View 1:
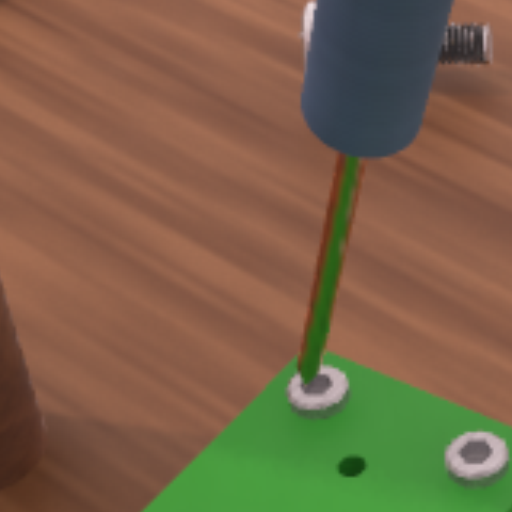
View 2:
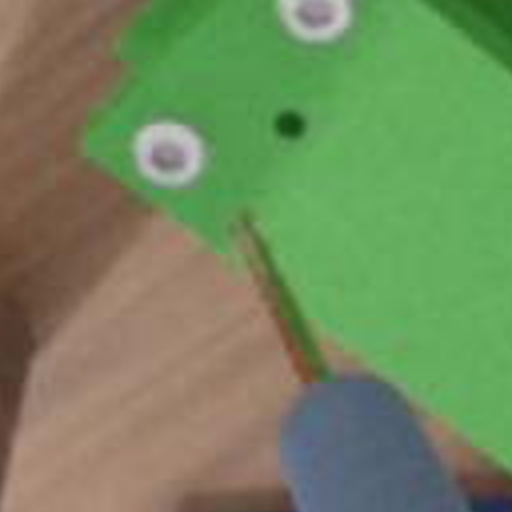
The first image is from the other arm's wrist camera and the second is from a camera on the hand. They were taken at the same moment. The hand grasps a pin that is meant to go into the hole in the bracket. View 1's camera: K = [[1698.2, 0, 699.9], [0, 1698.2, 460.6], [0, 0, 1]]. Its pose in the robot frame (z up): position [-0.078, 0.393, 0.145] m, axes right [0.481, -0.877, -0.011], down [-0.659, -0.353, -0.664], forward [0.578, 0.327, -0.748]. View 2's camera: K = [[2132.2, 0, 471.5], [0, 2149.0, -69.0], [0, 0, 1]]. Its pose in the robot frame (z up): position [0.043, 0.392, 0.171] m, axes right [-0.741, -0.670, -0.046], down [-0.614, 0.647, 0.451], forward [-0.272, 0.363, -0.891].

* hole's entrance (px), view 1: (351, 466)
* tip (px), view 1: (305, 383)
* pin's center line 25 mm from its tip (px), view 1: (336, 232)
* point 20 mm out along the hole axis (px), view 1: (312, 308)
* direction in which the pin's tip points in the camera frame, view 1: [-0.30, 0.43, 0.85]
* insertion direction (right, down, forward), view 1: [0.01, 0.66, 0.75]
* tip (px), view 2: (235, 209)
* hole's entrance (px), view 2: (290, 125)
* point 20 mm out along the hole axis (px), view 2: (256, 274)
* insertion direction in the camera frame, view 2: [0.05, -0.45, 0.89]
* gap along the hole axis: 8.3 mm
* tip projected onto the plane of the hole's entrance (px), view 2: (250, 150)
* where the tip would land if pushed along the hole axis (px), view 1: (321, 445)

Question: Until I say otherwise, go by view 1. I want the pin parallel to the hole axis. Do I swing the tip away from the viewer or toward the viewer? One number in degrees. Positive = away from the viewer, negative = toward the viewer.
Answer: -20

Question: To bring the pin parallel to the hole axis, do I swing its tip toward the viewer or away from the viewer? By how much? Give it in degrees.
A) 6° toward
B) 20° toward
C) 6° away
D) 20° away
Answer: B

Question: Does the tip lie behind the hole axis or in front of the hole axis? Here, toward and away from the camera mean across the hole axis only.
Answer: behind

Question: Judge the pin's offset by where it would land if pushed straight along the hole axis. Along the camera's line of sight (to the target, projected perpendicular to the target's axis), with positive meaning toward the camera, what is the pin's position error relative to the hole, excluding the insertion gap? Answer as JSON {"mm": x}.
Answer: {"mm": -3.5}

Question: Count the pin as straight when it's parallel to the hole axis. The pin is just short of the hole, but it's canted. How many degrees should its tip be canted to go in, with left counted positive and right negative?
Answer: -12°

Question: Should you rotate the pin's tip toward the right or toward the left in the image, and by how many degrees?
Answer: Toward the right, 12°

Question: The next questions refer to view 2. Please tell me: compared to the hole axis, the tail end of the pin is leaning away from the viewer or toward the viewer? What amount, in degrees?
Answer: 19° toward
